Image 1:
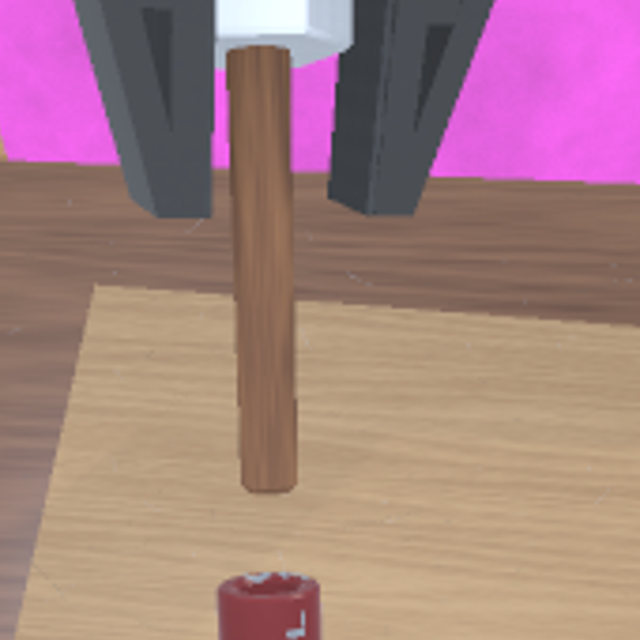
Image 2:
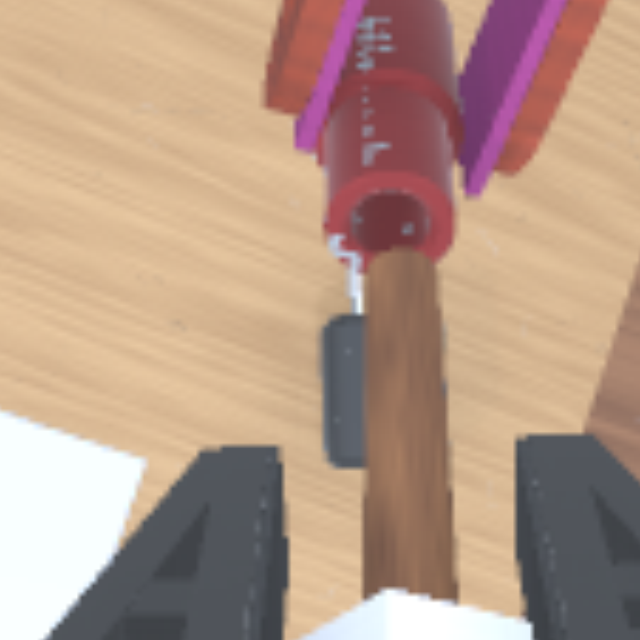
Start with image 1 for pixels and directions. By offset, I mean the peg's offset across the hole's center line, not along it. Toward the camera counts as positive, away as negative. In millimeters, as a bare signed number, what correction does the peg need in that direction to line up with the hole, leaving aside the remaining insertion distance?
-3.5
